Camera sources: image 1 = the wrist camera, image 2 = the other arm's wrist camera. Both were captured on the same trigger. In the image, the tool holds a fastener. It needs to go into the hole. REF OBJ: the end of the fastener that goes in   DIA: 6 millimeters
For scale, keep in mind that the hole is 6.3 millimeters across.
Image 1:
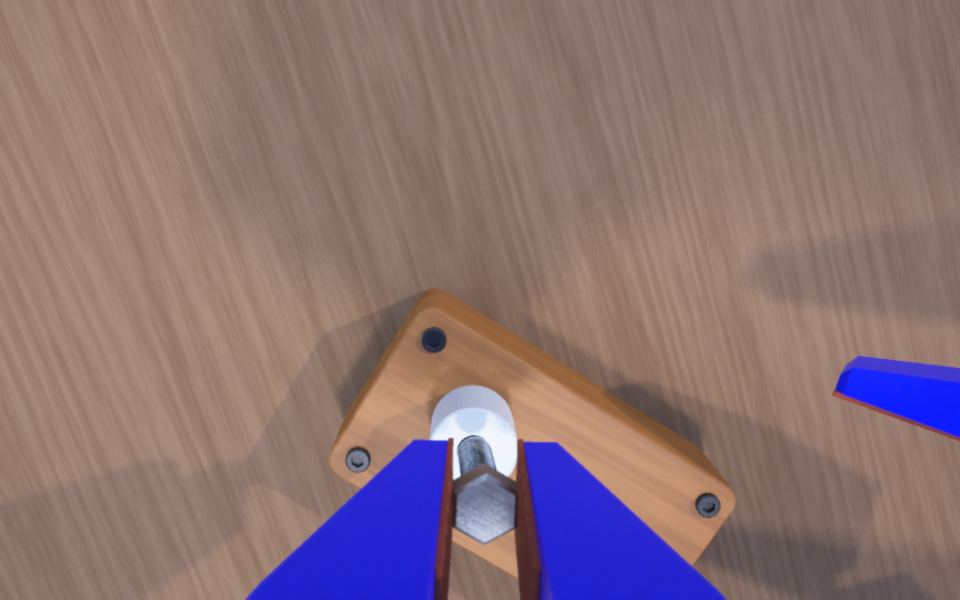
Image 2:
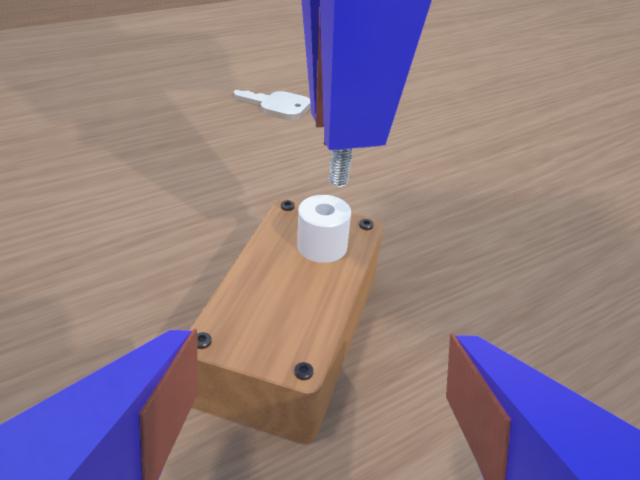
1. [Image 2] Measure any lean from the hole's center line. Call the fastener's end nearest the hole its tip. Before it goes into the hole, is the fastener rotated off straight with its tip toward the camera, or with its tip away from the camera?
It's rotated with its tip away from the camera.
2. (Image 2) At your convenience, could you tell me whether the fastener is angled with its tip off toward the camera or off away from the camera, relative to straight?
Away
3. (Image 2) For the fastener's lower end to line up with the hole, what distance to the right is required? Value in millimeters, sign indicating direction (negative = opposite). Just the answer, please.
-3.3
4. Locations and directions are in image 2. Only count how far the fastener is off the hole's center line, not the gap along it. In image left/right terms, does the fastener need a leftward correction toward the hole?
Yes
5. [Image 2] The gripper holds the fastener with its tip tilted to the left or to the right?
The tip is tilted to the left.
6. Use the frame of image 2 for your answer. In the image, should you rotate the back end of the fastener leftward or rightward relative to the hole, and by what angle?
Leftward, 2°
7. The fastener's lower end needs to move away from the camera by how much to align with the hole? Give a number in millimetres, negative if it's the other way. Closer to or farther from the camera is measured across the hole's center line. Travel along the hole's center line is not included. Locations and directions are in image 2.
-1.0
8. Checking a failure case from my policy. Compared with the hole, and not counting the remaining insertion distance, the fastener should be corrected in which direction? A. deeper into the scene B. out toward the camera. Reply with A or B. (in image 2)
B
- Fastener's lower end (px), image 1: [474, 452]
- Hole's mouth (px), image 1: [473, 451]
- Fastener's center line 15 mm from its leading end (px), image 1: [481, 485]
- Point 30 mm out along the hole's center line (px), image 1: [477, 523]
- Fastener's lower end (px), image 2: [338, 181]
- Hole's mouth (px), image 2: [324, 209]
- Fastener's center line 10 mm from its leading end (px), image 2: [341, 153]
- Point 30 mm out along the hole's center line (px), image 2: [331, 122]
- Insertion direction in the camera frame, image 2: [-0.05, 0.77, 0.64]
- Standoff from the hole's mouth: 10.0 mm
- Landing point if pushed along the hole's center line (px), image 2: [335, 208]
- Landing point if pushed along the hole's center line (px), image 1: [473, 433]
